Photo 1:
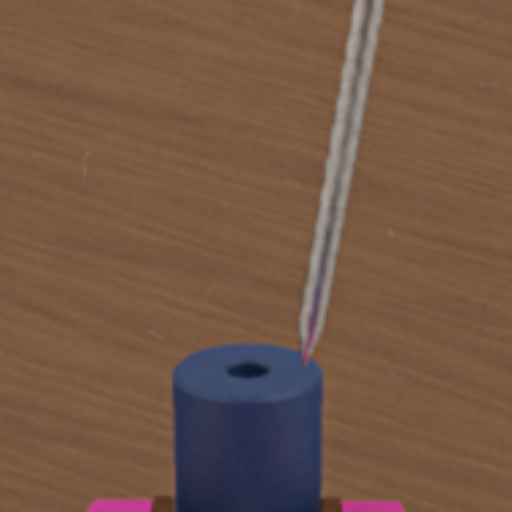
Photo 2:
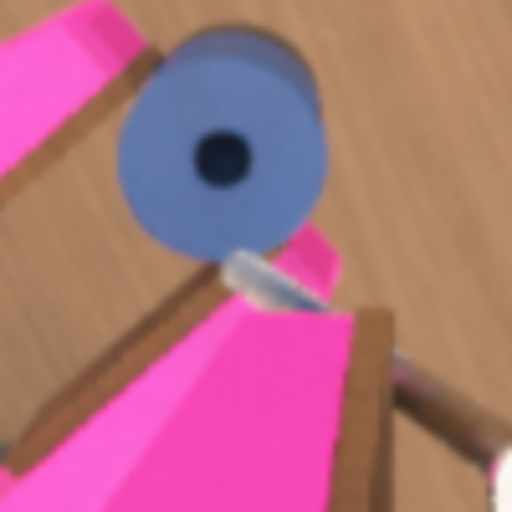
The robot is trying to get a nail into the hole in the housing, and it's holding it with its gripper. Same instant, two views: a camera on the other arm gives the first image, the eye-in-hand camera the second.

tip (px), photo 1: (303, 364)
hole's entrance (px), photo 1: (247, 368)
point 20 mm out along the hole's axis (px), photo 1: (246, 150)
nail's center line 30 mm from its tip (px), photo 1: (367, 17)
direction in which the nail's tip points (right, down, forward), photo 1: [-0.18, 0.97, 0.14]
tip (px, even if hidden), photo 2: (227, 261)
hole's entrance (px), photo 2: (222, 159)
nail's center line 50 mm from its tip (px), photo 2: (470, 430)
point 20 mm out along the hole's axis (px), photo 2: (213, 199)
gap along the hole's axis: 2.0 mm
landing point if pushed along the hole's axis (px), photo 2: (228, 256)
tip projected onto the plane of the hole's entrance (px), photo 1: (303, 386)
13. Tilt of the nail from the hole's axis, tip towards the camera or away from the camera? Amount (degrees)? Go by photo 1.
towards, 10.2°
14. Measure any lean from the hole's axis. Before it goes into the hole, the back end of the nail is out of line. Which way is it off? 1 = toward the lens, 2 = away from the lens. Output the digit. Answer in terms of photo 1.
2
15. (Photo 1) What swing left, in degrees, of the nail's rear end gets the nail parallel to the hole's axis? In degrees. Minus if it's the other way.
+9.7
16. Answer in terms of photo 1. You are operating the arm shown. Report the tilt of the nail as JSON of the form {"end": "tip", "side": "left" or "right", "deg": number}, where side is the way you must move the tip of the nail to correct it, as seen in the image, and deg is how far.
{"end": "tip", "side": "right", "deg": 9.7}
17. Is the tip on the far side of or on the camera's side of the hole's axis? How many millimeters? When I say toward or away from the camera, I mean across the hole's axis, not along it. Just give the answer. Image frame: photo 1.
camera's side, 4.0 mm
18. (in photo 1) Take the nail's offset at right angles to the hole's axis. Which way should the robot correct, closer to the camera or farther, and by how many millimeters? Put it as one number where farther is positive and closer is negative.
+4.0 mm
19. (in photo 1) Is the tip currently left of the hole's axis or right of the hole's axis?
right
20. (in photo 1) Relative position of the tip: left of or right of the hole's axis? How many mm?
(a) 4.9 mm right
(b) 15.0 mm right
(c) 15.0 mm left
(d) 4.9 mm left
a
